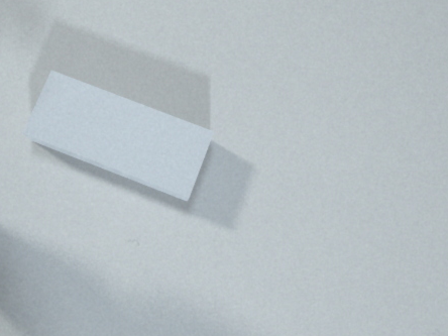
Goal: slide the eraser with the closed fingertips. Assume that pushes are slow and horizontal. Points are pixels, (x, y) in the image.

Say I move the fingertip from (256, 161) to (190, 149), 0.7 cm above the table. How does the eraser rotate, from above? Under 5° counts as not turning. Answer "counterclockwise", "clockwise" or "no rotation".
no rotation

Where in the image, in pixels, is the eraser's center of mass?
(119, 136)
